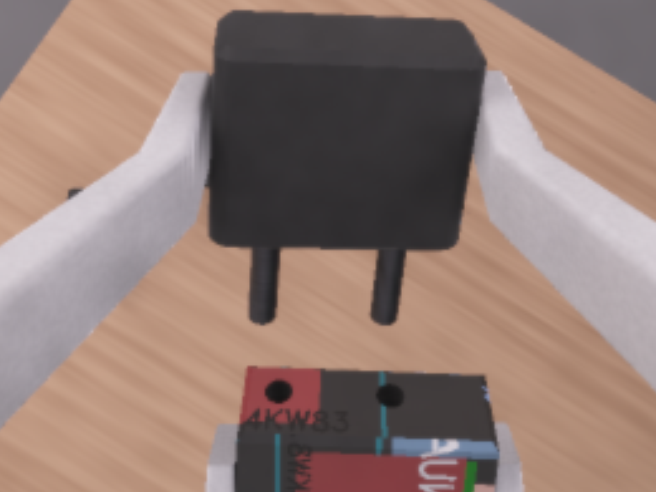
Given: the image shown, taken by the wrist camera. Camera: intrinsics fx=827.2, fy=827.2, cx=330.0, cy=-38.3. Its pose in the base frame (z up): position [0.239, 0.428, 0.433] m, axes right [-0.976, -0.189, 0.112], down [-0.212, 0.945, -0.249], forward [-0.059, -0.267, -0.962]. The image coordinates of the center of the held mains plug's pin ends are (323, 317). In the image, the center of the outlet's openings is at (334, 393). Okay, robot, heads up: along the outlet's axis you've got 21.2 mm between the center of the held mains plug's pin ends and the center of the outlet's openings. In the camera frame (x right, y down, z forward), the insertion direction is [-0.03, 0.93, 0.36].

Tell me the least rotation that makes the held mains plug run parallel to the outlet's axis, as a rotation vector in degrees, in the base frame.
[0, 2, 2]

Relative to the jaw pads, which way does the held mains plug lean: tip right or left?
Left

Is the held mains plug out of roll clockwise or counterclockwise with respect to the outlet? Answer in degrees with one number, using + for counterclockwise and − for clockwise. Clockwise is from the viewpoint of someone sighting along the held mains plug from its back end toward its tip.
+5

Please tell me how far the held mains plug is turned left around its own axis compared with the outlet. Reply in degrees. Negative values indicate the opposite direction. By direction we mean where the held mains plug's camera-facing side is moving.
-5

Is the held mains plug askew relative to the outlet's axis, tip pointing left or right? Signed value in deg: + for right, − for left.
-3

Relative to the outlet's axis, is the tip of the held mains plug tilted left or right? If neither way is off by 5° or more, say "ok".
ok

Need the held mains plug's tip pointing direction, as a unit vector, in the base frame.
[-0.14, 0.80, -0.58]

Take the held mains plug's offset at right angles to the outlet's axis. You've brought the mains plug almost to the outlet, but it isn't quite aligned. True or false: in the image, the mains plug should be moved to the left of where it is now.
False

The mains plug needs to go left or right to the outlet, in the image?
Right

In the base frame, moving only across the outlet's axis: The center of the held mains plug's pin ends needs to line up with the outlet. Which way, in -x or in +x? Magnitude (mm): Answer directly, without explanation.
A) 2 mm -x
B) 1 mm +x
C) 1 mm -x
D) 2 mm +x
A

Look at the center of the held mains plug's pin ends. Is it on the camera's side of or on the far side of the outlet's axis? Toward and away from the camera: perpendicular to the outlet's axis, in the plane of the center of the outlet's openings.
Camera's side

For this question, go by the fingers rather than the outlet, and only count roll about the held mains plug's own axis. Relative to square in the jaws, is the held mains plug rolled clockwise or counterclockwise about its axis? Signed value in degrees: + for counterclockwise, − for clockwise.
+4

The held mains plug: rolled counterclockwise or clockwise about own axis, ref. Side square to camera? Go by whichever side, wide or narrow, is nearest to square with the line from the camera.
Counterclockwise

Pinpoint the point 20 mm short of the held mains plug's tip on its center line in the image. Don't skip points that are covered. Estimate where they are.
(333, 211)

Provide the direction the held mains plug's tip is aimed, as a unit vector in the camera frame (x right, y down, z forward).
[-0.08, 0.93, 0.36]

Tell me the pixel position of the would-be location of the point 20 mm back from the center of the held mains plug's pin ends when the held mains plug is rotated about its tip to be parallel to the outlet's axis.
(326, 211)

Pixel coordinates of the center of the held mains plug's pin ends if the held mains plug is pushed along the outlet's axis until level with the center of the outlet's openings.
(320, 417)

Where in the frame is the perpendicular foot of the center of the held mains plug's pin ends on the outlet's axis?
(338, 295)
